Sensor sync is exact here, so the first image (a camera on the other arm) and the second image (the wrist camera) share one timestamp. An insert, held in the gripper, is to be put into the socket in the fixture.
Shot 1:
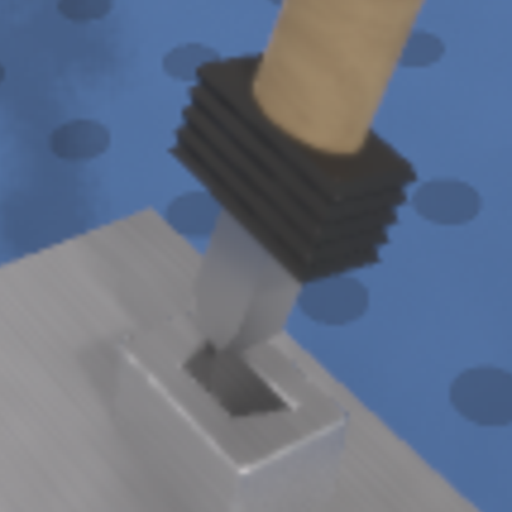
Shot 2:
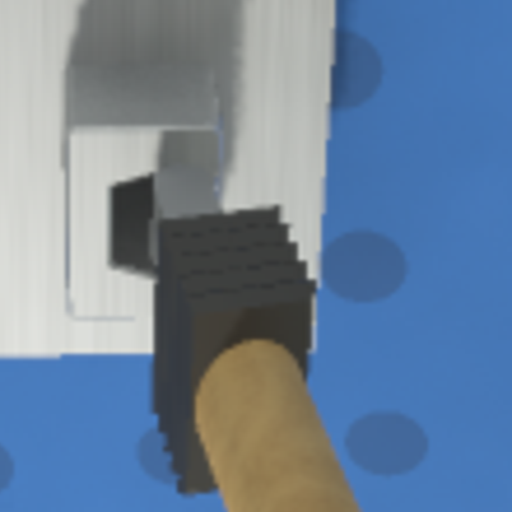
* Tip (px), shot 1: (218,339)
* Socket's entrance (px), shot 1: (231,378)
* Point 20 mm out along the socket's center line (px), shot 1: (253,220)
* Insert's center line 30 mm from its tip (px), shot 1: (314,95)
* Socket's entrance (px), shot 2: (143,226)
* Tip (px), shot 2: (164,185)
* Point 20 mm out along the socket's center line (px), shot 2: (153,361)
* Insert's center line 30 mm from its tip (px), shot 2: (255,417)
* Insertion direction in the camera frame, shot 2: [-0.03, -0.50, 0.86]
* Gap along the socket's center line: 0.05 cm
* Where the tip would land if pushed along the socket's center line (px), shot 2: (164,182)
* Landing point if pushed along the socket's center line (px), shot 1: (217,343)
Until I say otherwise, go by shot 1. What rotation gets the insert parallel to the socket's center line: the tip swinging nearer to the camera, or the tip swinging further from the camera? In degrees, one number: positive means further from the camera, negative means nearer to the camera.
3.5
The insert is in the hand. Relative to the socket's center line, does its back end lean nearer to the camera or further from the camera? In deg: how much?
Further, 3.5°
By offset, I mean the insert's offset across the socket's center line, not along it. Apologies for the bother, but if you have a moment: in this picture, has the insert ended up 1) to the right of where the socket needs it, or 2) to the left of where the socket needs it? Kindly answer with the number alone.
2
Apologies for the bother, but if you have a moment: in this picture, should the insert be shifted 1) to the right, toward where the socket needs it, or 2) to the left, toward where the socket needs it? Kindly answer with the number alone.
1
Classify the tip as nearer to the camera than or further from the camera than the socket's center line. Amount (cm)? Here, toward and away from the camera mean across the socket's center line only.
Further, 0.46 cm
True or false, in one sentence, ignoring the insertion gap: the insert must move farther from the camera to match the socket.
False, it must not move farther from the camera.
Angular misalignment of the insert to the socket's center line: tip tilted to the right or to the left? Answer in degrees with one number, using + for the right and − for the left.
-11.0
